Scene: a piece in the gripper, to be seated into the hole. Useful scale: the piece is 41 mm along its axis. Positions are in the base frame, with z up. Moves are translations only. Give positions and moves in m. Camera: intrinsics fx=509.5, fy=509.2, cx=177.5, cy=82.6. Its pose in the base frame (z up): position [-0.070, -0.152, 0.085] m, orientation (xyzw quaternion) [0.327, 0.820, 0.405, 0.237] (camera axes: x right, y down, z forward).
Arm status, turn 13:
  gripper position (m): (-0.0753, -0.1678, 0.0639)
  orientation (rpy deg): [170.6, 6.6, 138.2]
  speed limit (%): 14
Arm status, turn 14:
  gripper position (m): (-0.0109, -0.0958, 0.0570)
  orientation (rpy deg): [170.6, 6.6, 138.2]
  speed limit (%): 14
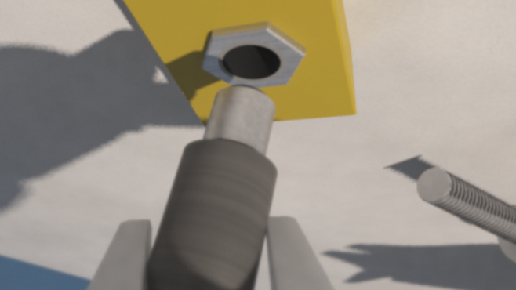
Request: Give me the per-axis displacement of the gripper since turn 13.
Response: (0.0644, 0.0720, -0.0069)
